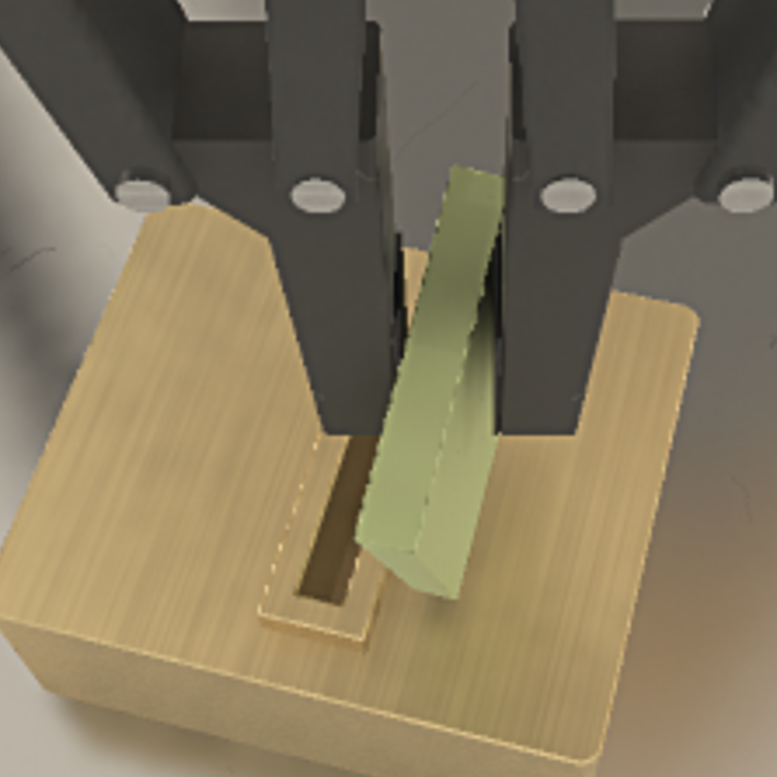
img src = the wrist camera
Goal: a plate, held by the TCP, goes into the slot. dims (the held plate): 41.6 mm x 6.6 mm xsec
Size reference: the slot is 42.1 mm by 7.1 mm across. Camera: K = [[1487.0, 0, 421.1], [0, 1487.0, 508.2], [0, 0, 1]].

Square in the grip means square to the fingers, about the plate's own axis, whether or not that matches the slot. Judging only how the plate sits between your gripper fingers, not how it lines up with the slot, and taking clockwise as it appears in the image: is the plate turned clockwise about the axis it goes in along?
Yes
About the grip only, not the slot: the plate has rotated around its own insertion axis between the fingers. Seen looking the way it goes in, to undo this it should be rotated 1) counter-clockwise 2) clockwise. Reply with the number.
1
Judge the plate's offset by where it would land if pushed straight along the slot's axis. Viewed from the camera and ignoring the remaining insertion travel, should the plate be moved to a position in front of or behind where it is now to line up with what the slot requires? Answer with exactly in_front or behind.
behind
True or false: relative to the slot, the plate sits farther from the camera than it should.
False
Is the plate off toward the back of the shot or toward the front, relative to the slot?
Toward the front
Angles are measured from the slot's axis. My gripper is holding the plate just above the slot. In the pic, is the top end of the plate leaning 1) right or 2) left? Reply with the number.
2
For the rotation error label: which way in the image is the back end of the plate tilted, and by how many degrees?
Left, 5°
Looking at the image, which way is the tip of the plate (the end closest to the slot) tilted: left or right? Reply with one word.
right
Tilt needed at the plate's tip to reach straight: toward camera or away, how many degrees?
Toward, 18°
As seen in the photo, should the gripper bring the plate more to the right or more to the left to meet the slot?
It should bring it more to the left.
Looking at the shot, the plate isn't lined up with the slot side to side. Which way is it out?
Right
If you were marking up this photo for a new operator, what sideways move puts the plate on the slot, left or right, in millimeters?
Left, 16.9 mm
